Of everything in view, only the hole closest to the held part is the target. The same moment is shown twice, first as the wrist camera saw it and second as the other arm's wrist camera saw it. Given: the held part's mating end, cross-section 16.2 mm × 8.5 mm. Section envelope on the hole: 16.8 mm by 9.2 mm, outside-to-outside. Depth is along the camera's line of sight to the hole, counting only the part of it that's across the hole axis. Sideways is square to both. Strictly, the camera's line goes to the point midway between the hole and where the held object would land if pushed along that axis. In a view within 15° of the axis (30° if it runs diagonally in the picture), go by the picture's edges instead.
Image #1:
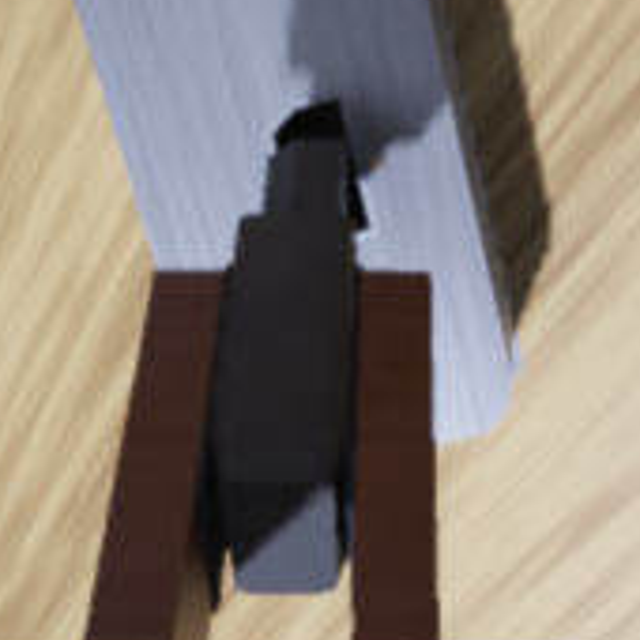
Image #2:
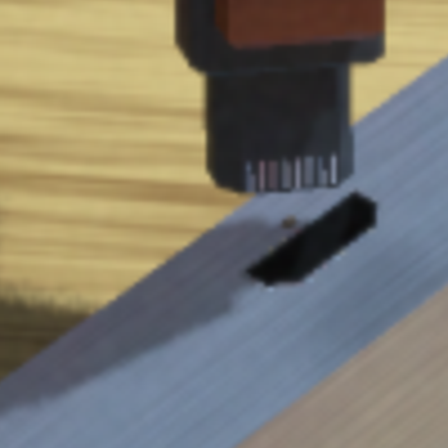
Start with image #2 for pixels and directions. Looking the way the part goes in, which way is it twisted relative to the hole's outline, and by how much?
Clockwise, 15°
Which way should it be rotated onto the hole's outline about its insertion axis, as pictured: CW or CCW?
CCW
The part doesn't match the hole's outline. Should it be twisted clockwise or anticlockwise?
anticlockwise
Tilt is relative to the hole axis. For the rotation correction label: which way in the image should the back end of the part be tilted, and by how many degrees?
Left, 26°
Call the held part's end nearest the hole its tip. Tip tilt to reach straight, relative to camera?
6° away from the camera.
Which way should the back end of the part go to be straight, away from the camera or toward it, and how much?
Toward the camera, 6 degrees.
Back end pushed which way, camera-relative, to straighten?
Toward the camera.
